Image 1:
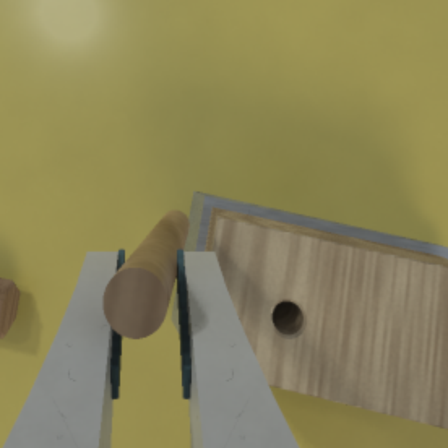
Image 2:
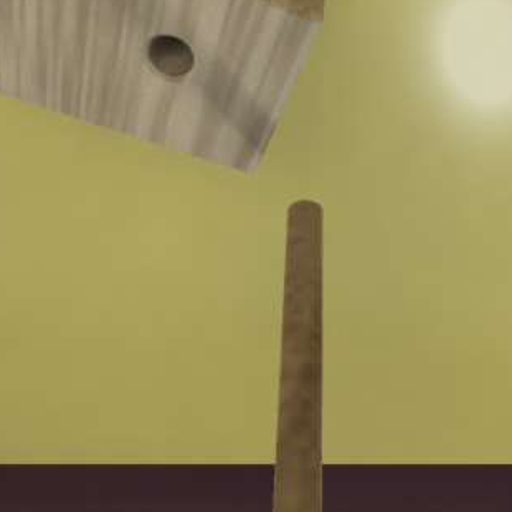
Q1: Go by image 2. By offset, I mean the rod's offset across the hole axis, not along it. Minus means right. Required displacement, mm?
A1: 25 mm
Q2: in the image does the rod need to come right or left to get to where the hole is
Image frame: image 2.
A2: left
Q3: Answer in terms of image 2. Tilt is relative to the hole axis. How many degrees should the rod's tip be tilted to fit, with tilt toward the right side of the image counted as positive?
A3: 2°
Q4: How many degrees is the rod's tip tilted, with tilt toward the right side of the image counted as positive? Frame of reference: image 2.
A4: -2°
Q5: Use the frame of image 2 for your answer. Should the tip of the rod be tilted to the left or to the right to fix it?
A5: The tip should be tilted to the right.
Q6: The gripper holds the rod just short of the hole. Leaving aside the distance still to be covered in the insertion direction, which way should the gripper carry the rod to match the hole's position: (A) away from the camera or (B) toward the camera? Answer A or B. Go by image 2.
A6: B
